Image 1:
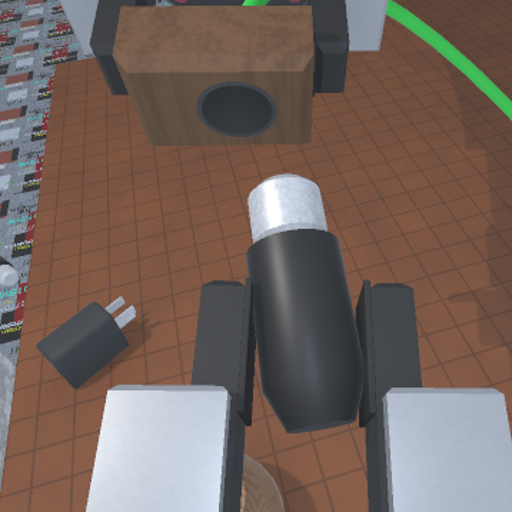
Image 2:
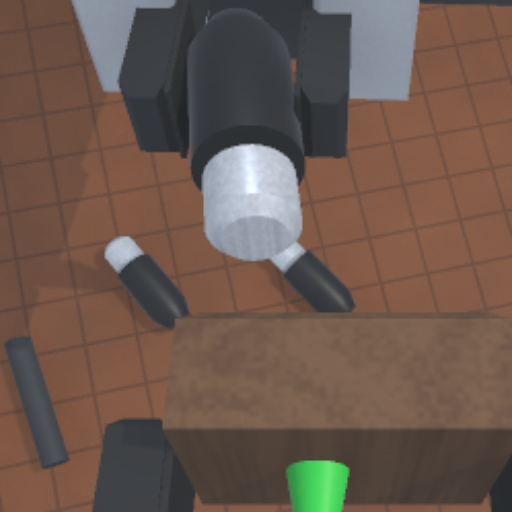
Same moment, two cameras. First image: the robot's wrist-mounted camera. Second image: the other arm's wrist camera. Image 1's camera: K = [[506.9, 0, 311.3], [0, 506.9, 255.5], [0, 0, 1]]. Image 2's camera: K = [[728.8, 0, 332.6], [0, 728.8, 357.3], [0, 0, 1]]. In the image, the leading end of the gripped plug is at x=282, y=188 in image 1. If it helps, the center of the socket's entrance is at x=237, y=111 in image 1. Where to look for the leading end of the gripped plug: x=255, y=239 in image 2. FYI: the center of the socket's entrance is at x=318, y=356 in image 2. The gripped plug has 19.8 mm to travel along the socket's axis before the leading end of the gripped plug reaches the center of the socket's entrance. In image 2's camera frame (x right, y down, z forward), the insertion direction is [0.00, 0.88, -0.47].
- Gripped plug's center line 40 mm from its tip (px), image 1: x=315, y=388
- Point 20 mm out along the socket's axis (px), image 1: x=234, y=189
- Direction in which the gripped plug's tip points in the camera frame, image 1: [-0.16, -0.90, 0.39]
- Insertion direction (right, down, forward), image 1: [-0.04, -0.90, 0.43]
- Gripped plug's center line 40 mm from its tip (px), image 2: x=238, y=61
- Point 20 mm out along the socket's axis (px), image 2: x=320, y=236
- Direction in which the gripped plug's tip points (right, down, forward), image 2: [0.12, 0.86, -0.50]
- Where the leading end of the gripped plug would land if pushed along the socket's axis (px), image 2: x=247, y=357
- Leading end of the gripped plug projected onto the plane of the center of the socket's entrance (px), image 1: x=281, y=111

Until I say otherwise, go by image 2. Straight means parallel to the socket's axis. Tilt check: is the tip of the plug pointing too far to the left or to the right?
right

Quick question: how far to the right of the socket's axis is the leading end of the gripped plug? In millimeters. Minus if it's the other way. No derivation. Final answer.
-9.5

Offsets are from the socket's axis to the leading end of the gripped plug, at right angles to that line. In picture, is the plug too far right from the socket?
No

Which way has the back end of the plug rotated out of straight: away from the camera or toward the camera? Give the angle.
Away from the camera, 3°

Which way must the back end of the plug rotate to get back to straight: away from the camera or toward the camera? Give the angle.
Toward the camera, 3°

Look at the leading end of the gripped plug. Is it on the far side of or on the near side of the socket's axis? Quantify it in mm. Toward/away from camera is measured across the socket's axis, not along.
Far side, 1.1 mm

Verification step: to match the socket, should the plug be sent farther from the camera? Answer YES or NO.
NO
